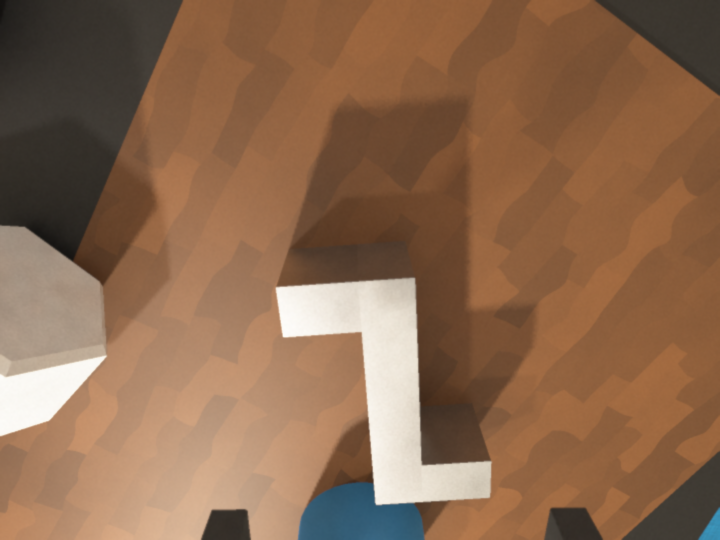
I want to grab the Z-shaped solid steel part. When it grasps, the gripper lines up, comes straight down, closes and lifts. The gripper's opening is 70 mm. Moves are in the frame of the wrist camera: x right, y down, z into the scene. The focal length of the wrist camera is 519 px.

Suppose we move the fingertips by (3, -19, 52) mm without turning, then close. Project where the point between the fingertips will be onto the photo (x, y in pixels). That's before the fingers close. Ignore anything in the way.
(396, 395)

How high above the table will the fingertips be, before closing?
40 mm

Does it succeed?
No.

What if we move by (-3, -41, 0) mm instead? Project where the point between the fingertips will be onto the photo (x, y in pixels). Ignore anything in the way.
(386, 356)

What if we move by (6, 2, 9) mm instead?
(418, 520)
